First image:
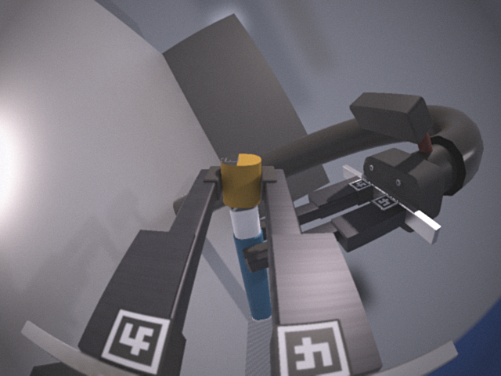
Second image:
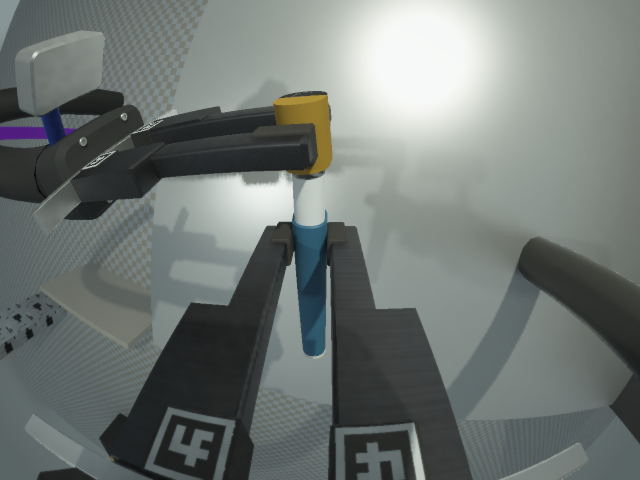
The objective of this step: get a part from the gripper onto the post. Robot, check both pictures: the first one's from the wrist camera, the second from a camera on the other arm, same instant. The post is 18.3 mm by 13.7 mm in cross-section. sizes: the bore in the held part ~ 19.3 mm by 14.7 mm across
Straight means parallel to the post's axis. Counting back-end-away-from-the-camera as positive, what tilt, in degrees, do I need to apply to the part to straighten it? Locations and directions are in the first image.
5 degrees
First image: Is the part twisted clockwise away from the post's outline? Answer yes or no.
Yes
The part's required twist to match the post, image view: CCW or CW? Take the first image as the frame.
CCW
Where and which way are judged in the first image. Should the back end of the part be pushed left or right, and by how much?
Left, 7°
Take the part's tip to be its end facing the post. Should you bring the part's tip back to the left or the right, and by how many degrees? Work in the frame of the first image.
The right, 7°
